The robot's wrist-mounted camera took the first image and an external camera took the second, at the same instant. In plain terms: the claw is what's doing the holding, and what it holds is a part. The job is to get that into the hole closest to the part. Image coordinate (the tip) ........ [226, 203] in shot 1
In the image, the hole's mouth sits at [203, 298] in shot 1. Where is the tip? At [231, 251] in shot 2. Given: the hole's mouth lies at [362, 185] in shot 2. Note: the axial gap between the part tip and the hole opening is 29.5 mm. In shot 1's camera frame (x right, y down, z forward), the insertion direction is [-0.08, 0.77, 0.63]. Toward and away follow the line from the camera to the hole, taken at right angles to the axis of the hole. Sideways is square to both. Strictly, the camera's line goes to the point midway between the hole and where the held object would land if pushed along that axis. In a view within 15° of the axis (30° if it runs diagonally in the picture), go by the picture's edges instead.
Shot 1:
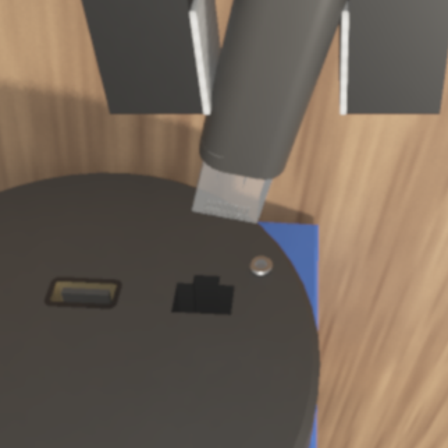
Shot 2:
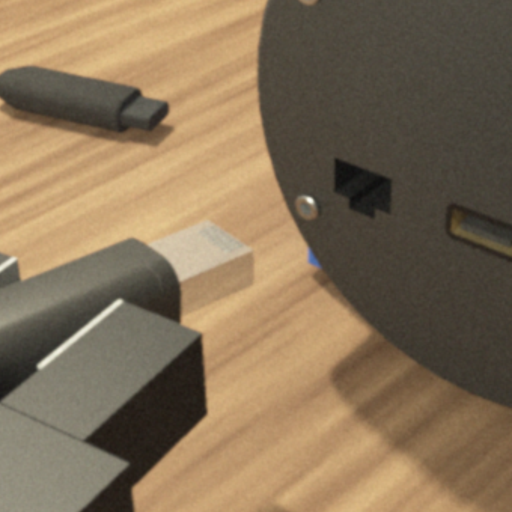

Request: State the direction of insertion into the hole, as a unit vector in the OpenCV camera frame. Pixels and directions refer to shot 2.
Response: [0.57, -0.45, 0.69]

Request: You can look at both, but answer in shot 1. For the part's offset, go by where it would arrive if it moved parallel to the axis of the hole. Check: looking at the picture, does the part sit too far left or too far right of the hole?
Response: Too far right

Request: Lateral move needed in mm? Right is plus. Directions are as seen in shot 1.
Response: -5.0 mm

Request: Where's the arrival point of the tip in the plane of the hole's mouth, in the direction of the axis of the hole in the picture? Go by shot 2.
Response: [339, 176]

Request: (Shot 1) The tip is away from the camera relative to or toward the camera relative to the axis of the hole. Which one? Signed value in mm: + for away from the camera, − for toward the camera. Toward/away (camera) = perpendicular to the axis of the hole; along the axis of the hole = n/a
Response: -0.9

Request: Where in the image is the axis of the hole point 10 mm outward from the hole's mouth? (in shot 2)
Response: [328, 210]

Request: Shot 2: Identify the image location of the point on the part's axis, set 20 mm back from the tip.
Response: [127, 295]

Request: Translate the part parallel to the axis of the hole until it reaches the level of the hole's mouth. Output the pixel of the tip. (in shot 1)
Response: [227, 300]

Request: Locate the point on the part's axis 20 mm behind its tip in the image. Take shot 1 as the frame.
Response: [249, 125]

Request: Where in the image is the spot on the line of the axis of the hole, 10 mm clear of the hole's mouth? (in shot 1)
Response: [202, 268]

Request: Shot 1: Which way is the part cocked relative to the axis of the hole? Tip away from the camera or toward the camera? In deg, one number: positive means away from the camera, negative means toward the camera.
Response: 4

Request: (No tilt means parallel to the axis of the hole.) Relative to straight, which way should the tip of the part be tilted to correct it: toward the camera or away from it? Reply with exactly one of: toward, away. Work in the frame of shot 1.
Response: toward

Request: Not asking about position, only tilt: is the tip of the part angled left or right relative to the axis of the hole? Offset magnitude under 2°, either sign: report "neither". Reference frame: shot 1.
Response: Left

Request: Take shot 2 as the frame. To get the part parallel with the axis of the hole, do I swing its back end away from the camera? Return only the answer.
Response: No

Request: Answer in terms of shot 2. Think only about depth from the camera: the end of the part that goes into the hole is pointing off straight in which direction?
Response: Toward the camera
